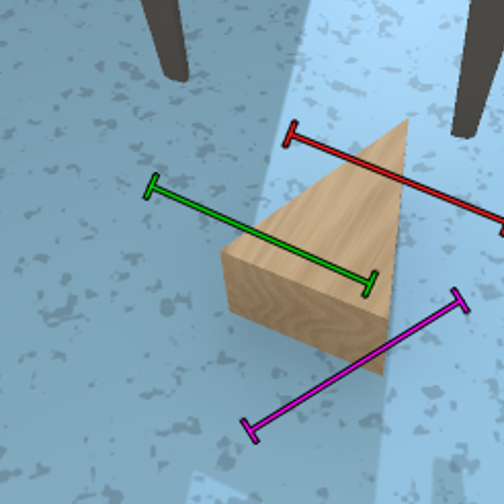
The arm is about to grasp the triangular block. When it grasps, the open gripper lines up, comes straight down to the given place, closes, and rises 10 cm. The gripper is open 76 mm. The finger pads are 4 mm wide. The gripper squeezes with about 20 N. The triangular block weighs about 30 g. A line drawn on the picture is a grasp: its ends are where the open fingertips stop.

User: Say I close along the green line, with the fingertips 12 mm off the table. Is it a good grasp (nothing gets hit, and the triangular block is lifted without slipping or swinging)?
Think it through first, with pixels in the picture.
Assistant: Open fingertips: [151, 186] and [370, 284]
Way in: a finger hits the triangular block at [370, 252].
Answer: No.
